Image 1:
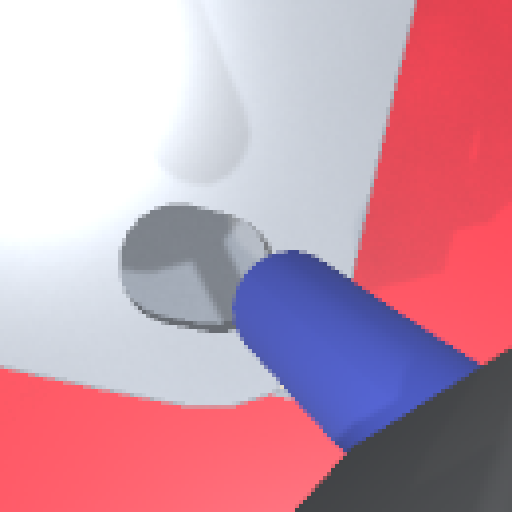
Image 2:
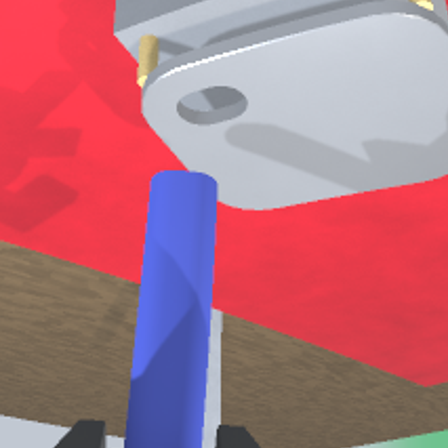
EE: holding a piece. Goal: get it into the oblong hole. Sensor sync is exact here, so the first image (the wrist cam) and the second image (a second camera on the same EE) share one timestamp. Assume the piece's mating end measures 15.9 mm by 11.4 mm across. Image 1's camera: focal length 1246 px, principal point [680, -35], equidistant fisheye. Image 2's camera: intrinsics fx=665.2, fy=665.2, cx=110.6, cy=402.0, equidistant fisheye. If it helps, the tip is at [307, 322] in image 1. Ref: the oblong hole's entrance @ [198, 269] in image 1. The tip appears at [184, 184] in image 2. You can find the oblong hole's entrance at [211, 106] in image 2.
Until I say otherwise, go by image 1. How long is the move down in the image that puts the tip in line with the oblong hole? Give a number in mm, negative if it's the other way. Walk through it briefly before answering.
Tip at [307, 322], oblong hole at [198, 269]
Gap along the axis ≈ 21.9 mm
Pushed straight in, it lands at [262, 283]
Its miss has a component of 16.0 px down in the image
Scale that way ≈ 8.8 px/mm
Offset = 16.0 / 8.8 = 1.8 mm
=> -1.8
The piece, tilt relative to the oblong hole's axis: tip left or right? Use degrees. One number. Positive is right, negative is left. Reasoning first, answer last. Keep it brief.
Tip at [307, 322]
20 mm back along its center line: [373, 379]
If it were straight, that would be at [364, 372]
The difference has a component of 8.5 px right
At about 11.63 px/mm, that's 8.5 / 11.63 = 0.7 mm
Its back end leans asin(0.7 / 20) = 2° that way, so its tip points left
=> -2
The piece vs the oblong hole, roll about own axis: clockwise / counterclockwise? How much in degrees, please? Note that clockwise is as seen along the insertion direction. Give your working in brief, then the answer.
Across its tip, its midline runs from [271, 367] to [343, 278]
Matched to the oblong hole, that would run from [295, 378] to [319, 266]
So it's rolled about 28° clockwise
=> 28° clockwise
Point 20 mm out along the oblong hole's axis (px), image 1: [228, 304]
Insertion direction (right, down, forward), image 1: [-0.51, 0.06, 0.86]
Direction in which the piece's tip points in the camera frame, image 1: [-0.54, 0.02, 0.84]
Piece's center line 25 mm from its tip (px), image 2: [177, 277]
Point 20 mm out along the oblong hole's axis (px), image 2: [213, 170]
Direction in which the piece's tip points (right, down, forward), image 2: [0.11, -0.96, 0.25]
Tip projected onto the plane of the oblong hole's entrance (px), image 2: [184, 114]
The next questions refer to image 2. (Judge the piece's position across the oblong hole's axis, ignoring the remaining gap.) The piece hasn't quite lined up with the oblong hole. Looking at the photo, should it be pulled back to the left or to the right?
It should be pulled back to the right.
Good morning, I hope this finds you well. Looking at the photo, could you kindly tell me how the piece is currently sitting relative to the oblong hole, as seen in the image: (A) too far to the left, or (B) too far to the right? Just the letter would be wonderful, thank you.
A
